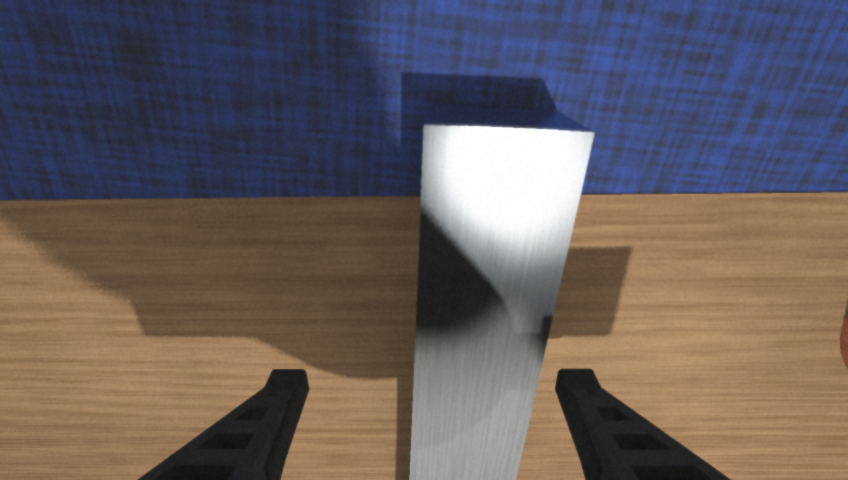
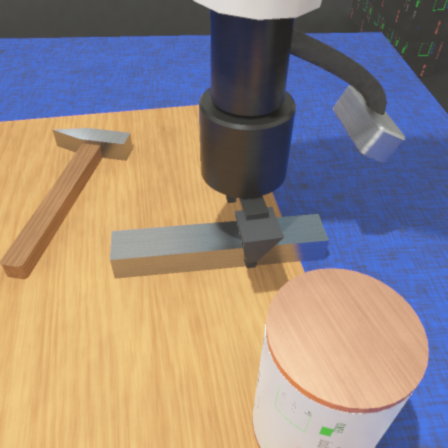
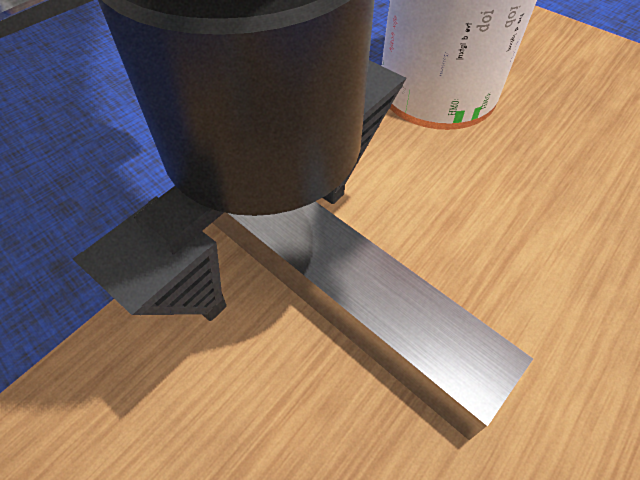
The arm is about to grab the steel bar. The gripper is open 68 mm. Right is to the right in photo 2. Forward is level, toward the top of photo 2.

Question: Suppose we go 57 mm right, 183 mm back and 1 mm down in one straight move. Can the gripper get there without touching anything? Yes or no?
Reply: No
